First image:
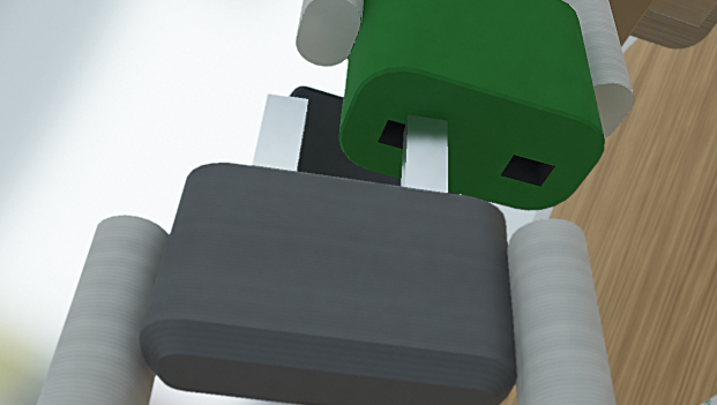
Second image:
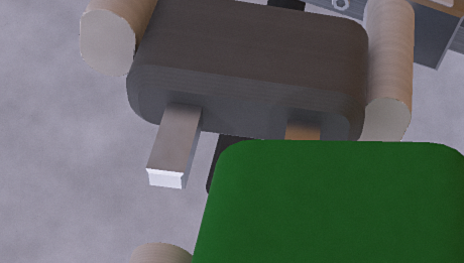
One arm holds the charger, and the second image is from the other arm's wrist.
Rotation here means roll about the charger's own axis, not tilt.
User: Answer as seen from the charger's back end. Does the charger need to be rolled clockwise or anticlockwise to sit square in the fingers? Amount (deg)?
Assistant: 10° anticlockwise

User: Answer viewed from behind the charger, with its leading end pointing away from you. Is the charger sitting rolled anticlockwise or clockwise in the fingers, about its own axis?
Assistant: clockwise

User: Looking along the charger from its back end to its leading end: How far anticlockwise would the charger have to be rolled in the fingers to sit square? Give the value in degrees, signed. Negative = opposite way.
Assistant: +10
